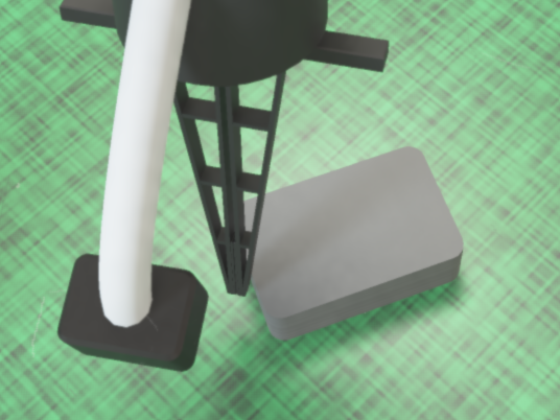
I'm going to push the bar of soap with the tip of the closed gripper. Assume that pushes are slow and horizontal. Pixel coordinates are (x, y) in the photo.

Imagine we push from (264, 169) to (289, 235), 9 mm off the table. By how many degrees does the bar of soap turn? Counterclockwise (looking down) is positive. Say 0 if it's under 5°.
16
